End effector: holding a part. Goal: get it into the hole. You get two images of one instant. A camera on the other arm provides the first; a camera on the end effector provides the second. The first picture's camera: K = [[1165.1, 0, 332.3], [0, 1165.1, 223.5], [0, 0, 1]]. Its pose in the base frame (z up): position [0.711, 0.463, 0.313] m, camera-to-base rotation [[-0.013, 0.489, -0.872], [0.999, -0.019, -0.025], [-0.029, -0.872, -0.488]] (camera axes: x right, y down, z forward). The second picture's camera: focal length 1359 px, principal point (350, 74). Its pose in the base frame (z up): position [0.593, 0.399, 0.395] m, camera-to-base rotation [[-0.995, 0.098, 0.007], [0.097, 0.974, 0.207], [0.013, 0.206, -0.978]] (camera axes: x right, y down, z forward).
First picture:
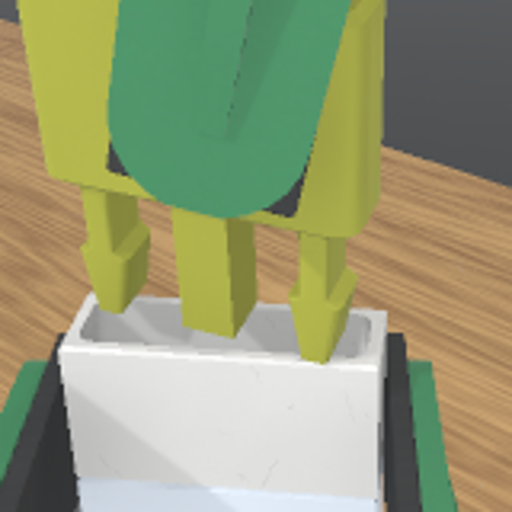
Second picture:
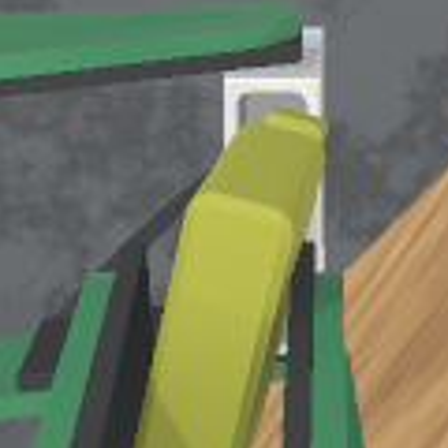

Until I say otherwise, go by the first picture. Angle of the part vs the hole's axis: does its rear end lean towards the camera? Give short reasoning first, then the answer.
Leading end at (221, 317)
10 mm back along its center line: (215, 244)
If it were straight, that would be at (216, 238)
The difference has a component of 5.6 px towards the camera
At about 4.81 px/mm, that's 5.6 / 4.81 = 1.2 mm
Its rear end leans asin(1.2 / 10) = 7° that way, so its leading end points away from the camera
So: yes
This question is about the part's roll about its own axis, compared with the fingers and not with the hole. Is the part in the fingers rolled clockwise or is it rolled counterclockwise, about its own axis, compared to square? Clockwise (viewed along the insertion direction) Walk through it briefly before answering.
Across its leading end, its midline runs from (111, 291) to (337, 345)
Square in the fingers, that would run from (101, 308) to (343, 326)
So it's rolled about 13° clockwise
So: clockwise
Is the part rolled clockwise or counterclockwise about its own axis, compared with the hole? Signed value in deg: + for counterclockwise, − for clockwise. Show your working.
Across its leading end, its midline runs from (111, 291) to (337, 345)
Matched to the hole, that would run from (101, 308) to (343, 326)
So it's rolled about 13° clockwise
So: -13
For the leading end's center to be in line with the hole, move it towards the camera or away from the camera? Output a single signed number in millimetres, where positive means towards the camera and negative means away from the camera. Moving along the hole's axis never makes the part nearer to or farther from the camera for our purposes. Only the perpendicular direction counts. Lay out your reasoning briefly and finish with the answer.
The first picture: leading end at (221, 317), hole at (226, 327)
The second picture: leading end at (276, 219), hole at (273, 221)
Let g be the gap along the axis, d the offset away from the first picture's camera, and s the offset to the right in the first picture
s ≈ -0.5 mm
In the first picture it looks 1.2 mm out along the axis: 0.82 g + 0.57 d = 1.2
In the second picture it looks 0.3 mm across the axis (right is positive): 0.93 d + 0.36 s = 0.3
Solving: g = 1.1 mm, d = 0.5 mm
So: +0.5
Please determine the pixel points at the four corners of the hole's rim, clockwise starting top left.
(97, 298), (372, 315), (366, 358), (75, 340)
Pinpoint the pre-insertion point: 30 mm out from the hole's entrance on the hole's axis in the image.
(211, 72)
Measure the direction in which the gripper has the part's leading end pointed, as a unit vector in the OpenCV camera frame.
[0.00, 0.81, 0.59]
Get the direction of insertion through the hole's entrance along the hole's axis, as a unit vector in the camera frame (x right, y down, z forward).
[0.00, 0.87, 0.49]
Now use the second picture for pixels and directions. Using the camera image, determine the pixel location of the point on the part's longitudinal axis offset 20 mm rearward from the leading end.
(245, 286)
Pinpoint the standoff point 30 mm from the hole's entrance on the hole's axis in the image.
(259, 325)
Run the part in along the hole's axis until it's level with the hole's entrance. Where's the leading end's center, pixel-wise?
(276, 216)
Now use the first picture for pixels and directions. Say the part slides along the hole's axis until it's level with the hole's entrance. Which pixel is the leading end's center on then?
(221, 325)
